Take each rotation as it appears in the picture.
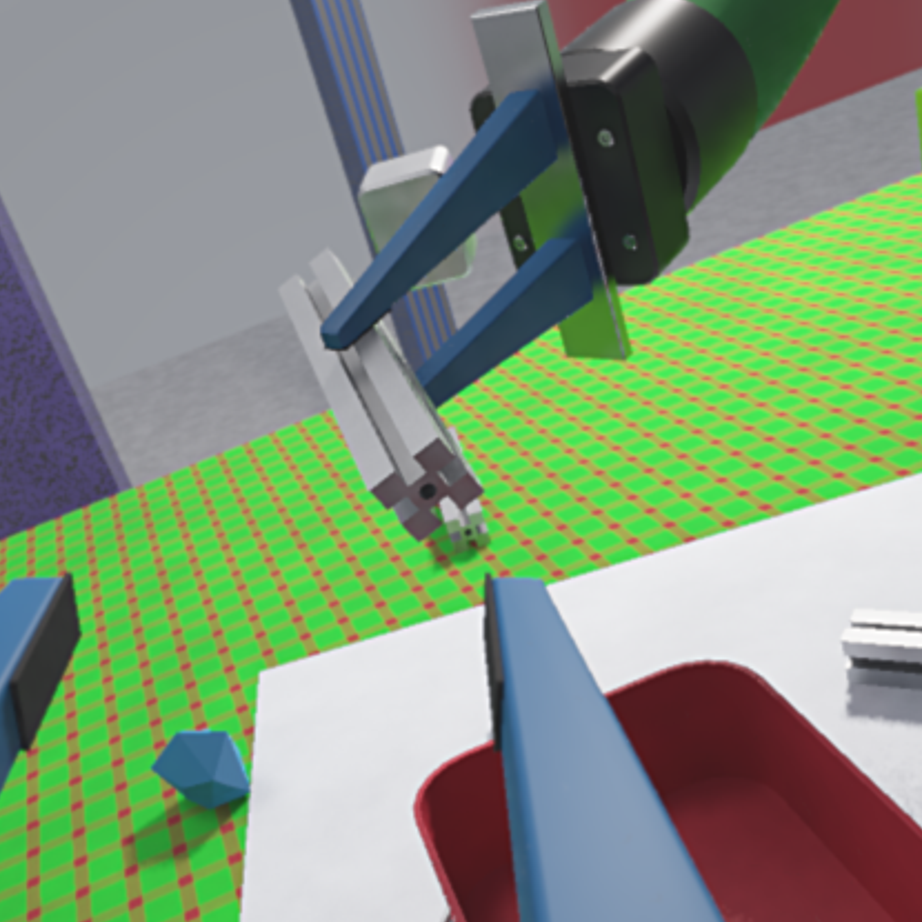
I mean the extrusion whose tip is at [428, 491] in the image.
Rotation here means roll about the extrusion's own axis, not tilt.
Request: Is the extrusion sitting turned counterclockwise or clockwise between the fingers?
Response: counterclockwise

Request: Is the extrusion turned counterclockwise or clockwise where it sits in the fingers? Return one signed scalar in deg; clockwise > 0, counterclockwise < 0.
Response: -18
